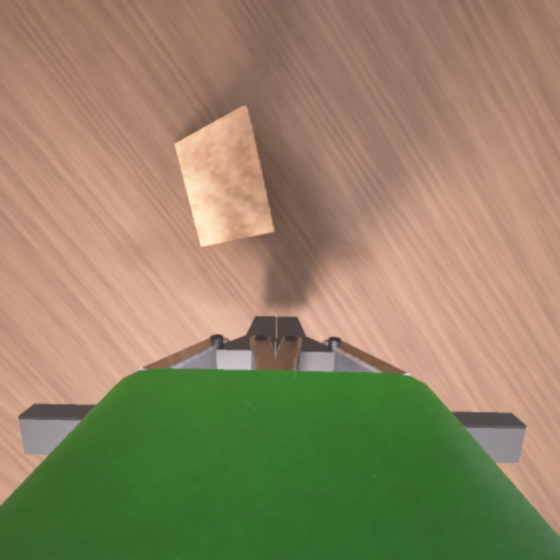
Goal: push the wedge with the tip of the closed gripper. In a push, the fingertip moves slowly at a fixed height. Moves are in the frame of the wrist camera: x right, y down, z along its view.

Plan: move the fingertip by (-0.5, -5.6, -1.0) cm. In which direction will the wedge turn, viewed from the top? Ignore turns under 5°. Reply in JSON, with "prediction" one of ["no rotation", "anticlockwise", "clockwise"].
{"prediction": "anticlockwise"}
